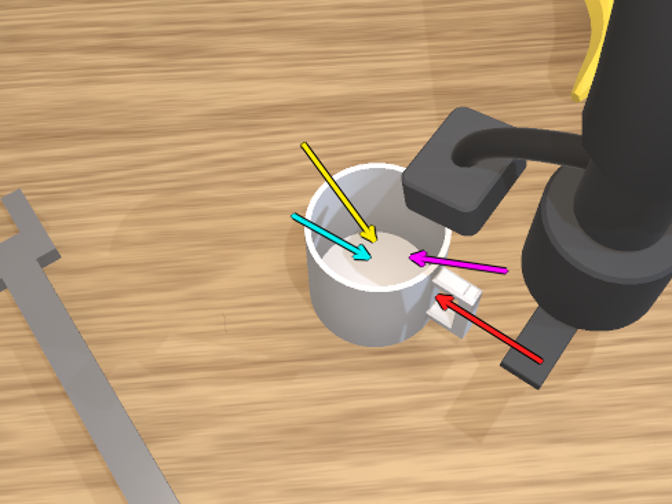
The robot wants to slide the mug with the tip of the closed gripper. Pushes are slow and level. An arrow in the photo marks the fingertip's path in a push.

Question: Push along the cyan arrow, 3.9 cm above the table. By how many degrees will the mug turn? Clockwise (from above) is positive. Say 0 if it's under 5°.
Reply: 0

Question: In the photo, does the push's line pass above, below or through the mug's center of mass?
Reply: Through it
